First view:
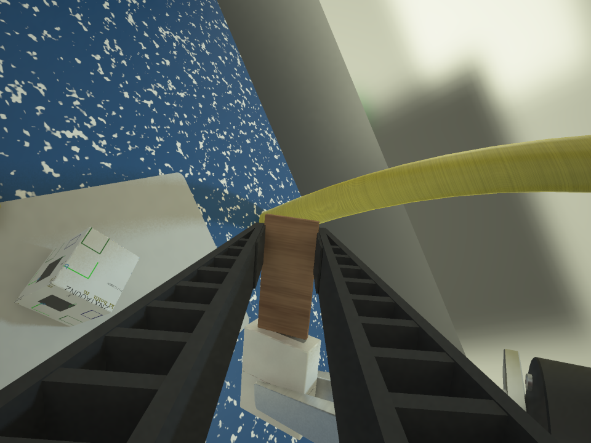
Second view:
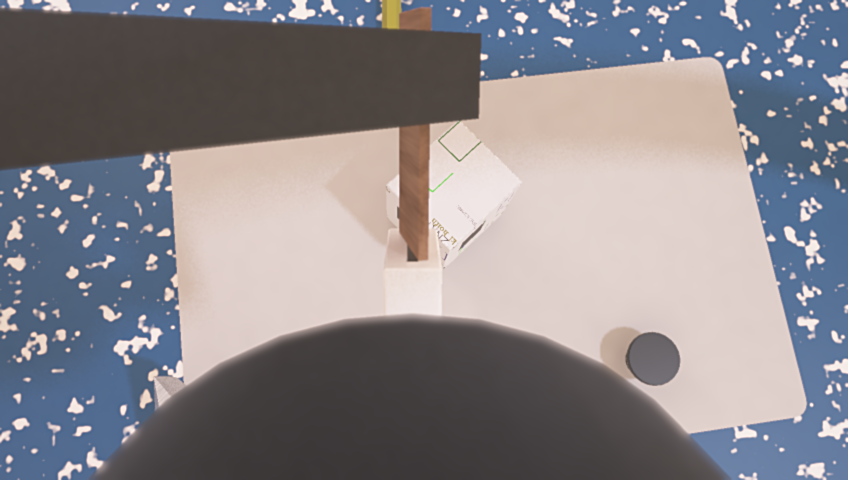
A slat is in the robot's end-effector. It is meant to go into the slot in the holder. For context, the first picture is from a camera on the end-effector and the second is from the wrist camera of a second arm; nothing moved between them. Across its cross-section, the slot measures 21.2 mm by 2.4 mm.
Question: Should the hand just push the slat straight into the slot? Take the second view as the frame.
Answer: No. Turn the slat 12° clockwise, as seen from its back end. Then push it straight in.

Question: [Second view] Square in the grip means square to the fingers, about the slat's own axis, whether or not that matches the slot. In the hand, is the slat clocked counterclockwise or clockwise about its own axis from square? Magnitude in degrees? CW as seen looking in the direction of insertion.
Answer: Clockwise, 18°
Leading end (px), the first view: [282, 332]
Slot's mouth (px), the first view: [282, 332]
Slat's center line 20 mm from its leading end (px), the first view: [286, 285]
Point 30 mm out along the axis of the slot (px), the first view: [287, 261]
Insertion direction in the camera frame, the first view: [-0.08, 0.98, 0.20]
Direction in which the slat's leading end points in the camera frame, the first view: [-0.08, 0.98, 0.20]
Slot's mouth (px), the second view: [412, 246]
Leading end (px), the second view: [412, 246]
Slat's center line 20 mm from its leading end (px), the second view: [413, 151]
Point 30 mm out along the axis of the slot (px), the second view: [413, 102]
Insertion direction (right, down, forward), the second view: [-0.01, 0.96, 0.28]
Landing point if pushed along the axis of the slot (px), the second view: [412, 246]
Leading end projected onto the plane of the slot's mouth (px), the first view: [282, 333]
